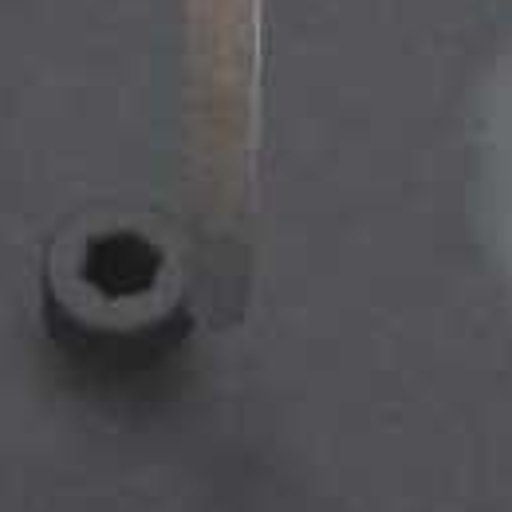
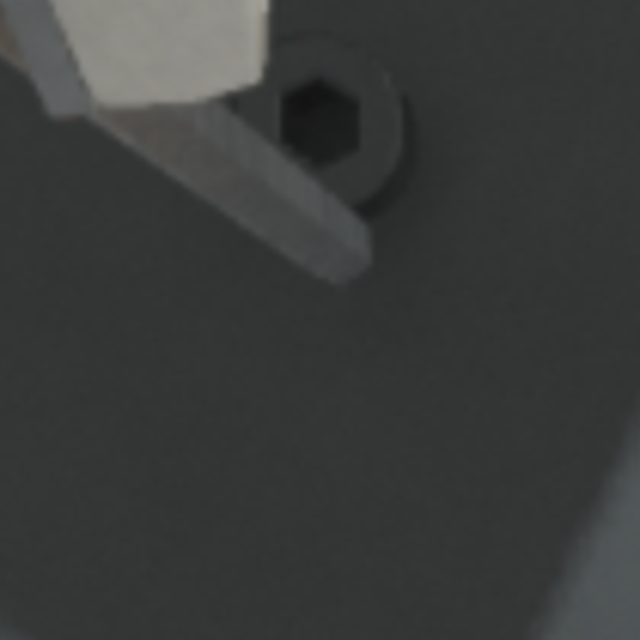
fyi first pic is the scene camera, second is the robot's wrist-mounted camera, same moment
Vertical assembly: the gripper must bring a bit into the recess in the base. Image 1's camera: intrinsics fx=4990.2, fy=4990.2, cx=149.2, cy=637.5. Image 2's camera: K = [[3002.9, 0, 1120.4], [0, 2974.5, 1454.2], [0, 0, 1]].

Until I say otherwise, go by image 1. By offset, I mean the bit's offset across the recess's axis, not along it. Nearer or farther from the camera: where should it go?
farther
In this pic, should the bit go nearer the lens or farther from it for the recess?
Farther
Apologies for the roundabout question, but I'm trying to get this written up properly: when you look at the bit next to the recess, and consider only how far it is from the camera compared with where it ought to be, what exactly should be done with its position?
Move it farther from the camera
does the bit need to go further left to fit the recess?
yes
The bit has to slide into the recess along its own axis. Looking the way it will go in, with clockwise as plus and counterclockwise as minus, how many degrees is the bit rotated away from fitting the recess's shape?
-7°
